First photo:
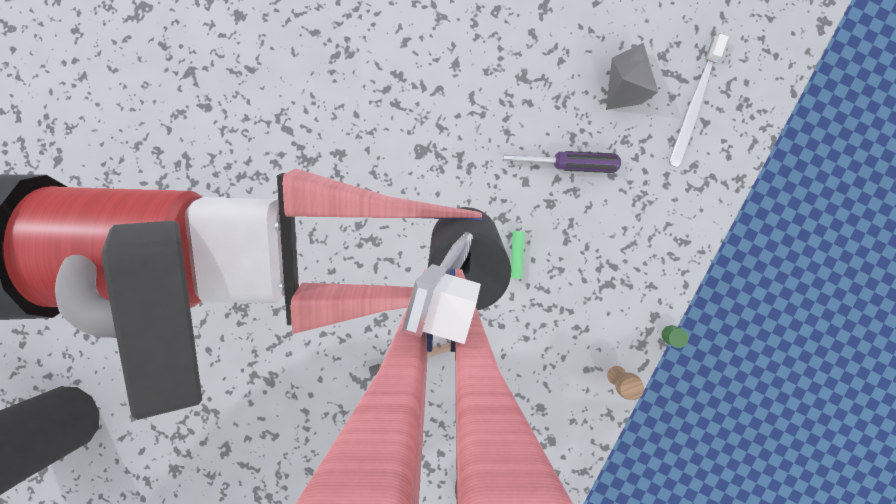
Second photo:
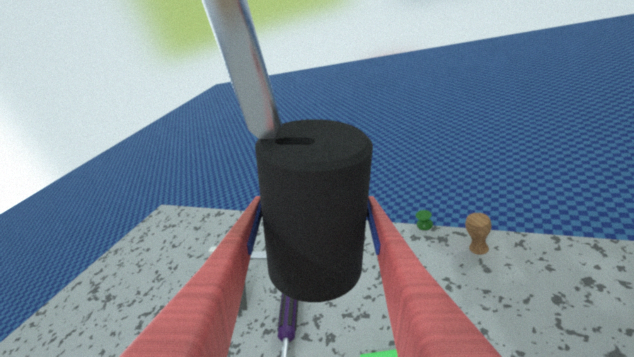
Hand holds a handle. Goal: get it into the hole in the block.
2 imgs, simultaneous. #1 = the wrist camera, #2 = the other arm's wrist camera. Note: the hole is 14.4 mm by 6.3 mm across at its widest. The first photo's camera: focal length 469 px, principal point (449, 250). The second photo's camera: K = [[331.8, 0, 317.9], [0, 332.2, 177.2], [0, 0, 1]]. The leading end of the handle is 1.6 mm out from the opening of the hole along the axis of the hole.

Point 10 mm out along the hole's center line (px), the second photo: (293, 114)

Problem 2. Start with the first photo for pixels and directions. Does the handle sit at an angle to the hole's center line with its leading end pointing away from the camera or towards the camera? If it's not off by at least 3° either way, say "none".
Away

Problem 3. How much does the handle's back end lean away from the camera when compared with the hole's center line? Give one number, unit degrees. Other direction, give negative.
-12
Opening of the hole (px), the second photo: (294, 141)

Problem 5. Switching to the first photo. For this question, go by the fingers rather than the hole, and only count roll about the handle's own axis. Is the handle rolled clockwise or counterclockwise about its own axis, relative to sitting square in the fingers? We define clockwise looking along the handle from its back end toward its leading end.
Clockwise
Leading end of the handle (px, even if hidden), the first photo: (465, 244)
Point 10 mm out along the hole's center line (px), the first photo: (464, 268)

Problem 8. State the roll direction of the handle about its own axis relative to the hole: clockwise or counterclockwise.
Clockwise

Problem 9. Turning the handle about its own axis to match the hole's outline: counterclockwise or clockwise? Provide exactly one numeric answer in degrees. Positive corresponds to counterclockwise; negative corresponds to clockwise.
13
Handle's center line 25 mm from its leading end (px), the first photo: (461, 249)
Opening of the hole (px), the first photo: (464, 261)
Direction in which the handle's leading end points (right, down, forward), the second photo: [0.19, 0.78, 0.59]

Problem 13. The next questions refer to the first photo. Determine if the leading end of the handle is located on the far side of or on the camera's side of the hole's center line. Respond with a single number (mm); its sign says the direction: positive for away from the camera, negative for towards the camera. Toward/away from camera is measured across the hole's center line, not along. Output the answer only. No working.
-9
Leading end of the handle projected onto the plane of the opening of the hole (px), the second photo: (268, 140)
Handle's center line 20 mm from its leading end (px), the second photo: (250, 82)
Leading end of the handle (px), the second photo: (268, 136)
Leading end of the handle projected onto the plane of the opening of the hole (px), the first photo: (465, 243)
